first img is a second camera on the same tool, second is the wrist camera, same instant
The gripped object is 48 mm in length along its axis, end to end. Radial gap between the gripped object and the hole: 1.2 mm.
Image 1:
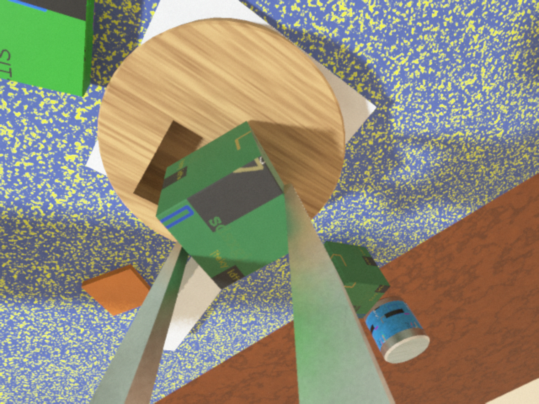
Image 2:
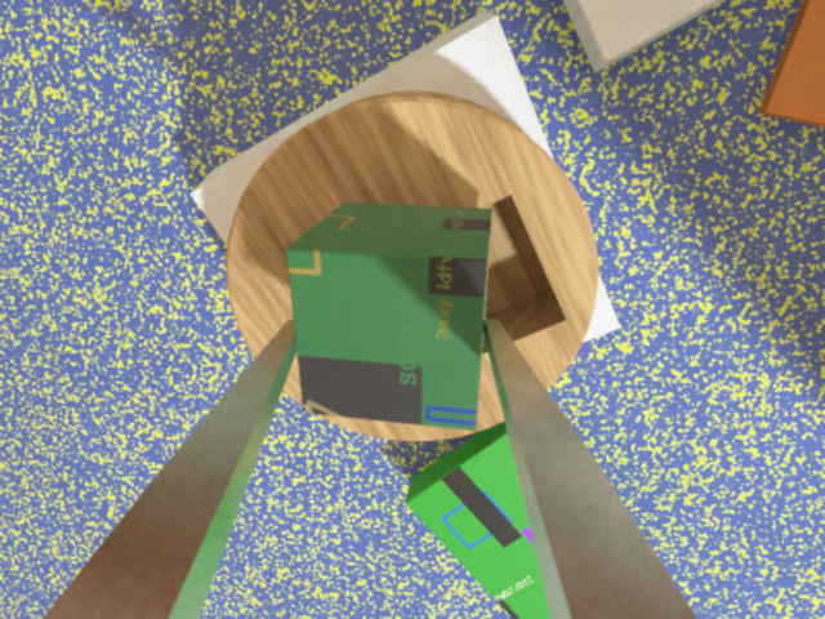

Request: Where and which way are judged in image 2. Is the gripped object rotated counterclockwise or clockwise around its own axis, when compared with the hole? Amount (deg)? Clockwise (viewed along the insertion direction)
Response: clockwise, 28 degrees
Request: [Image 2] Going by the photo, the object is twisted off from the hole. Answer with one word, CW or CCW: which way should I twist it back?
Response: CCW
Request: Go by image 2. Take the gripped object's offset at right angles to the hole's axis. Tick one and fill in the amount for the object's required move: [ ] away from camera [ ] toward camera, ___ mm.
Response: Away from camera, 7.9 mm
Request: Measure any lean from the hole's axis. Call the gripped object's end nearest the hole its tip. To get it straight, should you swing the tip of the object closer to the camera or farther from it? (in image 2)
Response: closer
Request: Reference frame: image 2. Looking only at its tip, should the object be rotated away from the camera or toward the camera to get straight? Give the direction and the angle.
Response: Toward the camera, 2°
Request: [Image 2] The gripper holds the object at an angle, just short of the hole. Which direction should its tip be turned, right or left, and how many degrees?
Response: Left, 7 degrees
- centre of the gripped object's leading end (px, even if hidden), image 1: (230, 179)
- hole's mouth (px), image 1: (194, 181)
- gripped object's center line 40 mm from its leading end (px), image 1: (237, 220)
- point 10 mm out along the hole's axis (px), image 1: (191, 190)
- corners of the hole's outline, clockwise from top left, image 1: (173, 119), (256, 169), (211, 231), (132, 193)
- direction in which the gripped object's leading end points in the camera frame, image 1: [-0.17, -0.48, 0.86]
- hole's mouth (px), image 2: (472, 290)
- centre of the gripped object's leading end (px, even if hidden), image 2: (416, 275)
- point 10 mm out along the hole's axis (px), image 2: (474, 303)
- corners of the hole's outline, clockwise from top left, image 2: (374, 260), (511, 194), (566, 320), (439, 372)
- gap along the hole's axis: 4.2 mm
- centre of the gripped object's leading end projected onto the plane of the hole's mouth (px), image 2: (417, 270)
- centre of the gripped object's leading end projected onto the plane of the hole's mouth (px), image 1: (230, 176)
